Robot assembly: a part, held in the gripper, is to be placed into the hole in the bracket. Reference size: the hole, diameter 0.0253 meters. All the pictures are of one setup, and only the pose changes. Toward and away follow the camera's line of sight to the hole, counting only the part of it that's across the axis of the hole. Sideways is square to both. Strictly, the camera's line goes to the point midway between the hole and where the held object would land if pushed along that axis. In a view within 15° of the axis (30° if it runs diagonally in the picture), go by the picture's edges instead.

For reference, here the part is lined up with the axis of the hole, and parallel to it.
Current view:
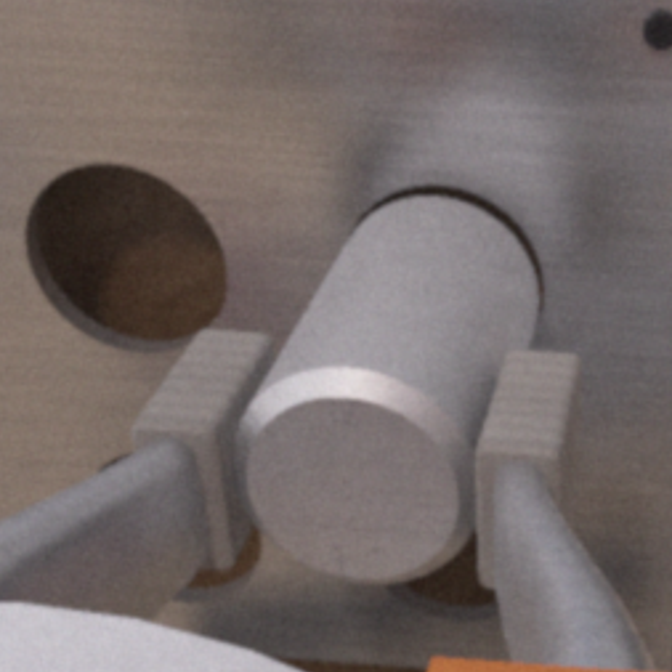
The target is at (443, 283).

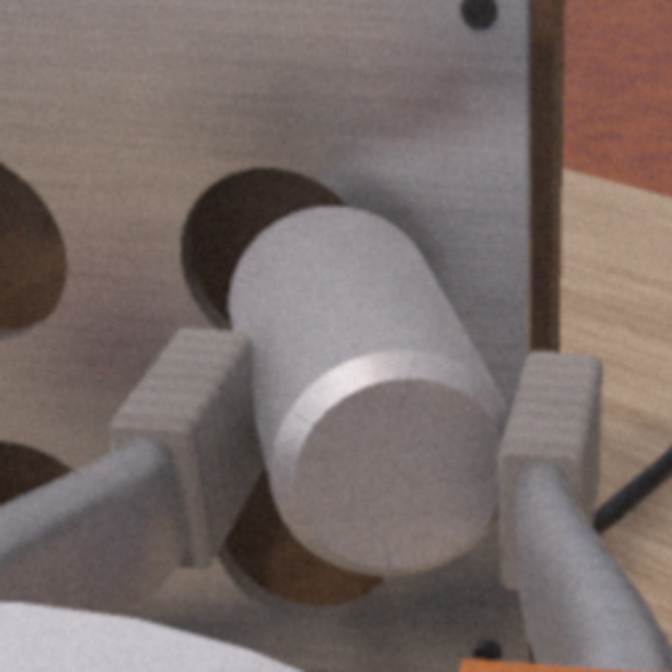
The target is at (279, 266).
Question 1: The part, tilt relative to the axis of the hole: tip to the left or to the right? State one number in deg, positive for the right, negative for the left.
-22

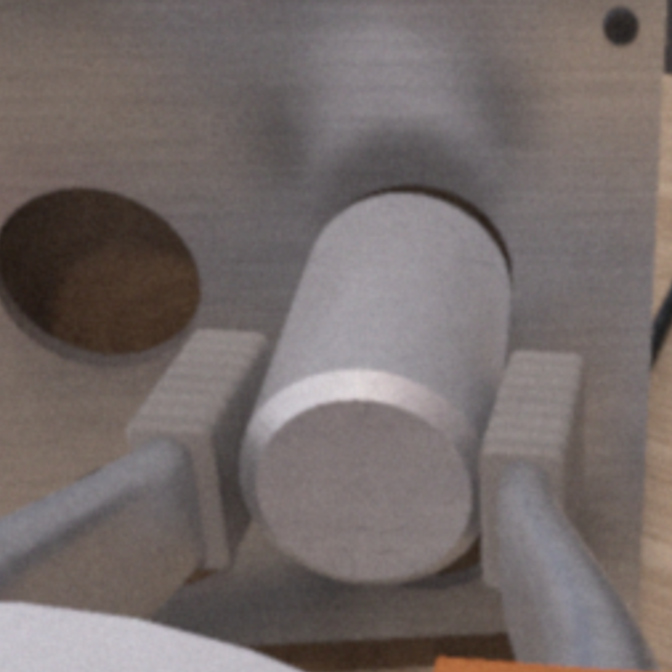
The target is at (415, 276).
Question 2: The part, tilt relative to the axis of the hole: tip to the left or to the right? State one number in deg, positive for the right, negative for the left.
5

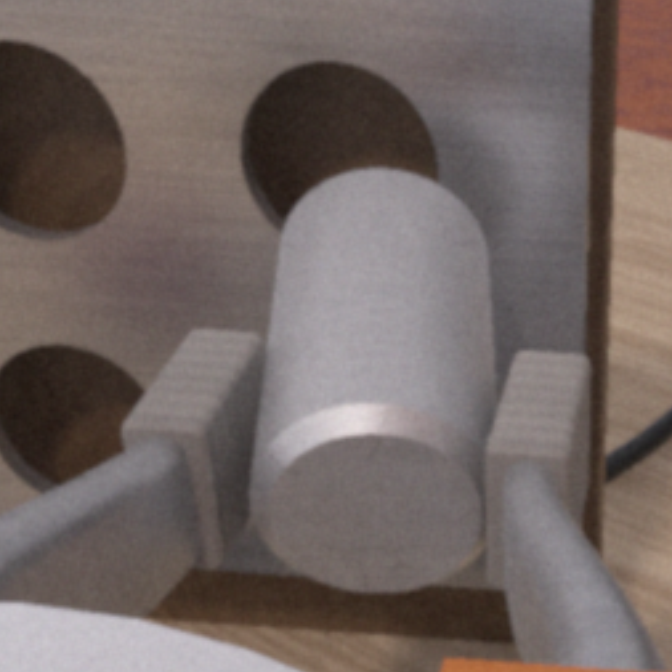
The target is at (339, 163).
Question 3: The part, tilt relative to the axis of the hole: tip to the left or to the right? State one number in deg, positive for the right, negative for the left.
-9

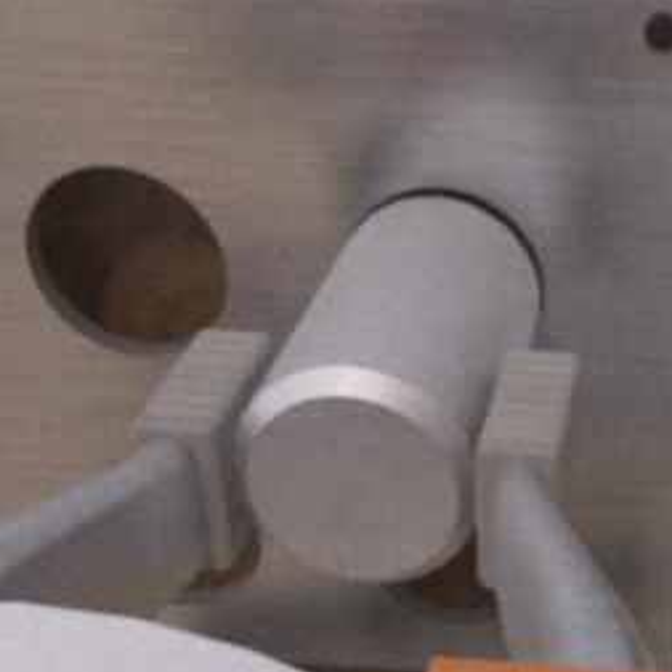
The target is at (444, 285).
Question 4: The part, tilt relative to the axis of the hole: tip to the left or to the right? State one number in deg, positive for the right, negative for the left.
0

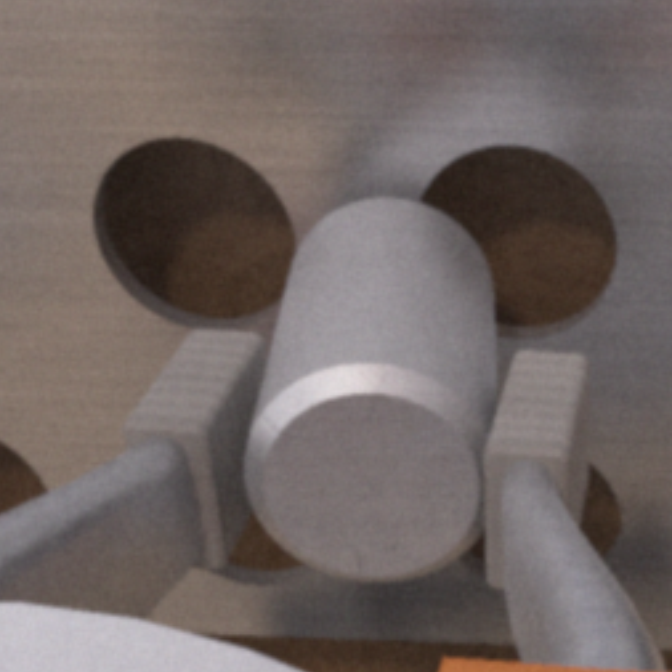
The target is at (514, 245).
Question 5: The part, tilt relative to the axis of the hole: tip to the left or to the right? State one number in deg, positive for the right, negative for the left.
-8

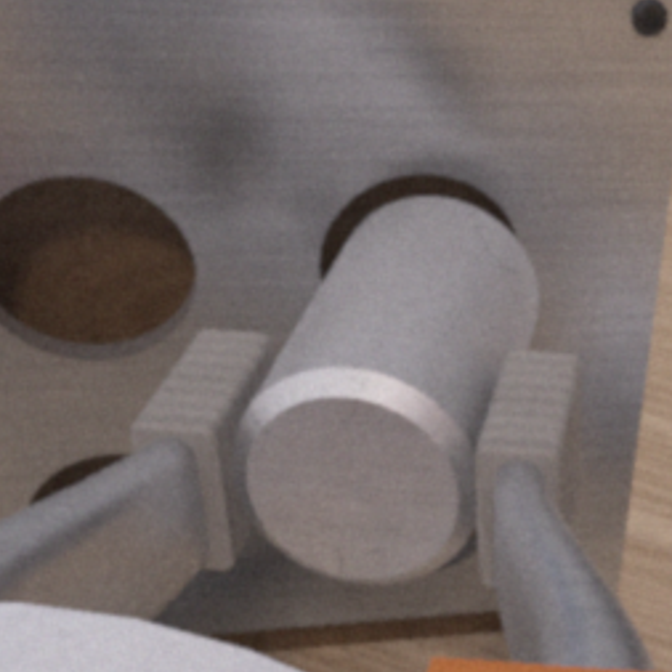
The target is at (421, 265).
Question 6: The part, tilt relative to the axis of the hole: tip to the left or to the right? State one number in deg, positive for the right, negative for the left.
16

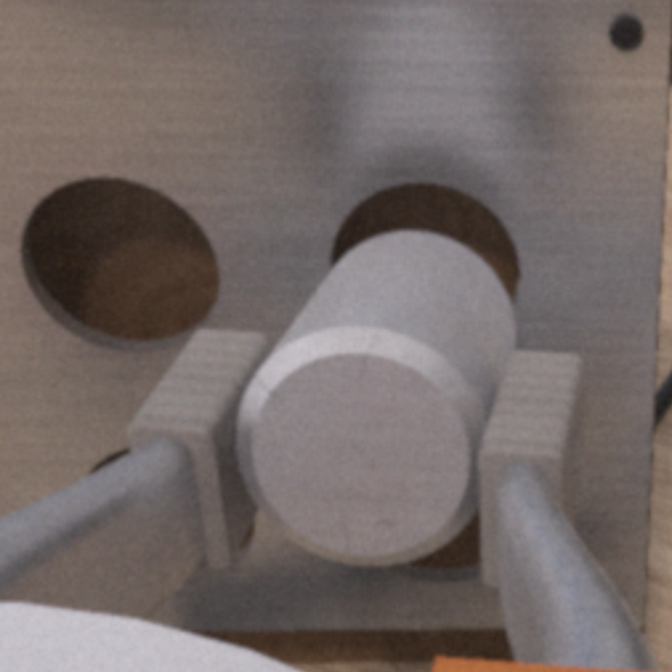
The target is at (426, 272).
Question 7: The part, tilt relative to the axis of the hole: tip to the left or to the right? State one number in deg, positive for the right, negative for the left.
4
